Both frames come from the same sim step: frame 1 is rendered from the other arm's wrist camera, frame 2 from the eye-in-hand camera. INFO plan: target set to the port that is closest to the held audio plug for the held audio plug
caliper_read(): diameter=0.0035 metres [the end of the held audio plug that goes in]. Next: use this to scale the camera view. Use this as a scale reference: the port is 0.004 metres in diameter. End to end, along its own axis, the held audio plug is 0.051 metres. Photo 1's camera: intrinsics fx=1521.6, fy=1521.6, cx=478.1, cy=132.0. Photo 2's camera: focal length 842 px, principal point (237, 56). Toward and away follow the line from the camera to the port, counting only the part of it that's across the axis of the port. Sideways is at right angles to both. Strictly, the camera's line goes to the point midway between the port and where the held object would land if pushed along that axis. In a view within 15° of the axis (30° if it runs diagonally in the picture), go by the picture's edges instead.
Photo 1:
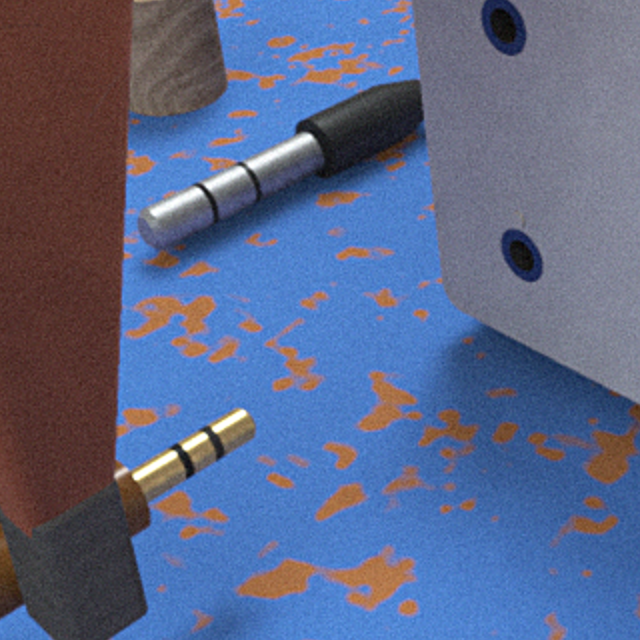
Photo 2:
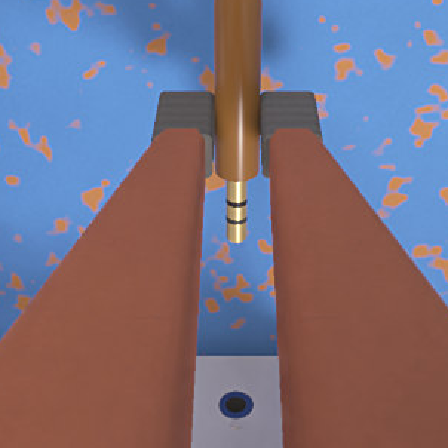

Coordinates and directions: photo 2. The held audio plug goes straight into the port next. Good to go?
Yes. It's lined up and straight, so slide it straight in.

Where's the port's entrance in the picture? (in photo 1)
(521, 255)

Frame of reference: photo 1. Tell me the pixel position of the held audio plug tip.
(248, 420)

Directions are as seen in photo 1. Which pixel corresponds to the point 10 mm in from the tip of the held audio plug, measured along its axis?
(164, 471)

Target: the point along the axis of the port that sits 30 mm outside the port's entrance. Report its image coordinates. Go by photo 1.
(318, 379)

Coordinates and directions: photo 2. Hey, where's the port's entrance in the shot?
(235, 404)

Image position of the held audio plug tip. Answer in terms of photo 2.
(236, 239)

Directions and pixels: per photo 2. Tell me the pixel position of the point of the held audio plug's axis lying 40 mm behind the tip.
(237, 25)

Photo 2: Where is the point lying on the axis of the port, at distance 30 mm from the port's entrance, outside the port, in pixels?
(235, 280)

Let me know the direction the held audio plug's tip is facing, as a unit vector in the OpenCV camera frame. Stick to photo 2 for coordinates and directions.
[0.00, 0.91, 0.41]

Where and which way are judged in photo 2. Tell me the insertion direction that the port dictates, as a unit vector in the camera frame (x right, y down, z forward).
[0.00, 0.91, 0.42]

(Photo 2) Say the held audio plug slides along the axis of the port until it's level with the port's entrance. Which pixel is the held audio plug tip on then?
(236, 404)

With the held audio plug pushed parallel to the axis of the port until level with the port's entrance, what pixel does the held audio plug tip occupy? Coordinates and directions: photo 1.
(521, 255)

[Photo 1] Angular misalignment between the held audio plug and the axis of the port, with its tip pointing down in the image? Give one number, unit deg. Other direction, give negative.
0.2
